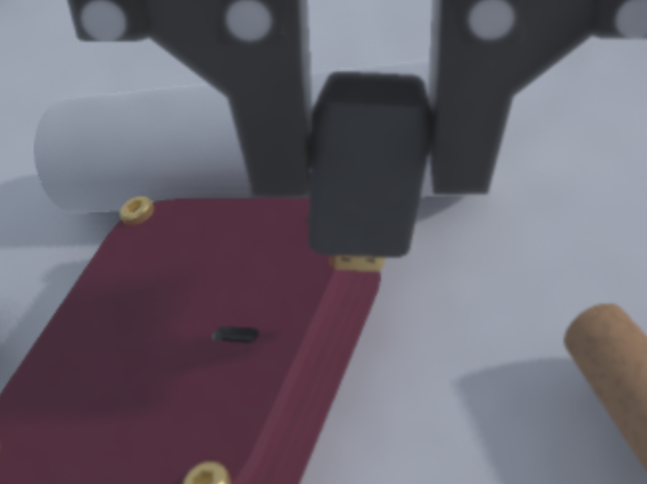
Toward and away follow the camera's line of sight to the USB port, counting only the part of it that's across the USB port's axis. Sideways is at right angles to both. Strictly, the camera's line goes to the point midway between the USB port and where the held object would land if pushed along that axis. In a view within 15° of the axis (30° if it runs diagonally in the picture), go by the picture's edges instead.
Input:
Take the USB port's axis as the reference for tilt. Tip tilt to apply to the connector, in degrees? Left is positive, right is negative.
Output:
-13°
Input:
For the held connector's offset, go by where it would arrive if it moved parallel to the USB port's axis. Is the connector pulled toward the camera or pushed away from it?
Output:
pulled
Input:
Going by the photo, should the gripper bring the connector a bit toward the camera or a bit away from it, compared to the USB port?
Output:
A bit away from the camera, 14.8 mm.
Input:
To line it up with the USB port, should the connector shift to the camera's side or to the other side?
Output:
the other side
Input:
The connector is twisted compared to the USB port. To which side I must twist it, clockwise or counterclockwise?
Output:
Clockwise
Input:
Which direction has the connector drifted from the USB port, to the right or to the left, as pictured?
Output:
It has drifted to the right.
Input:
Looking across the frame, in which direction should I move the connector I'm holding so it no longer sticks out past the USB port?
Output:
To the left.
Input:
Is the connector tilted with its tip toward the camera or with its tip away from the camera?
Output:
It's tilted 23° with its tip away from the camera.
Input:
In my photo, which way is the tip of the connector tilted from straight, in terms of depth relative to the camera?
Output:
Away from the camera
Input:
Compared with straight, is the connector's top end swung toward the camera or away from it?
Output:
The top end is swung toward the camera.
